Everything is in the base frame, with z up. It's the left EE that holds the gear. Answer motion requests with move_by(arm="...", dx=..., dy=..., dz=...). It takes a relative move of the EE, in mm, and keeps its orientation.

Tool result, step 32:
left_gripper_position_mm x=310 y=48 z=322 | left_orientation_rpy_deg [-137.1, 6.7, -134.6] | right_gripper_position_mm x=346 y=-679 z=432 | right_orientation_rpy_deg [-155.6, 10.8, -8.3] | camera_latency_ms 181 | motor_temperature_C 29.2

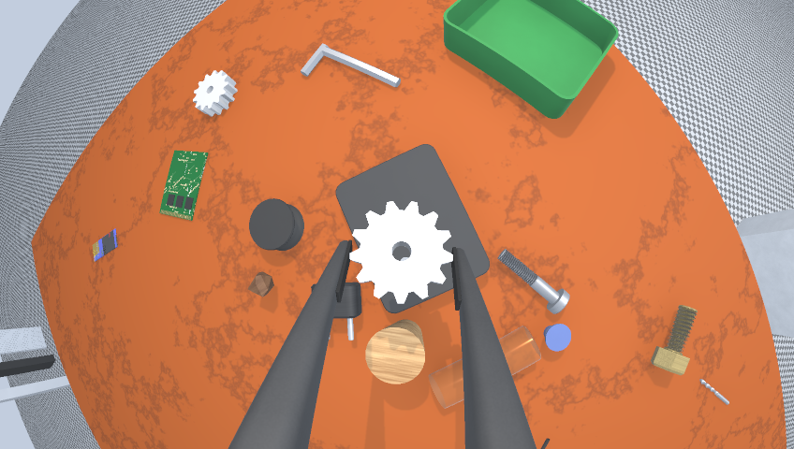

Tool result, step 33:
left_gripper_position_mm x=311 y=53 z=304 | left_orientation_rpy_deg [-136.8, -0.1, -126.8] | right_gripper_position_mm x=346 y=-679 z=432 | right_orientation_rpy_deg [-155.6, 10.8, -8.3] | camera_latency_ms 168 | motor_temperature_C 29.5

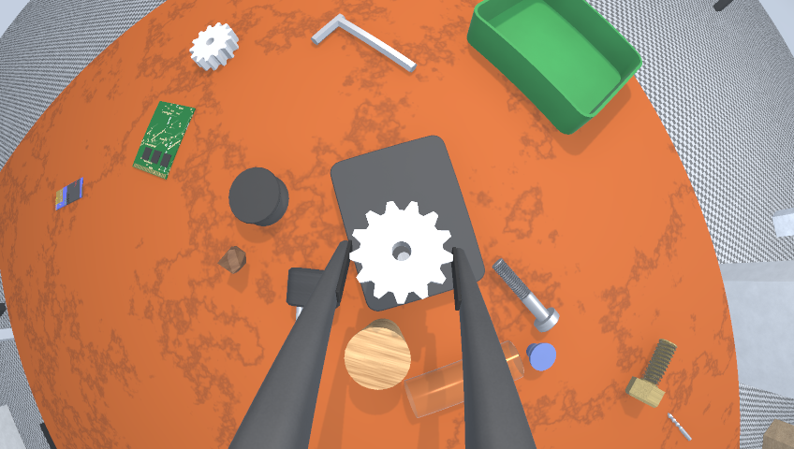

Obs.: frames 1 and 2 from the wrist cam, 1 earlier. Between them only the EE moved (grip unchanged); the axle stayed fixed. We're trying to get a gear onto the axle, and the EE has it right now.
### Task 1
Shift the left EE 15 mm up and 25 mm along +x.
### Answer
move_by(arm="left", dx=25, dy=0, dz=15)
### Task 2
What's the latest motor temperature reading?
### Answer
29.5 C
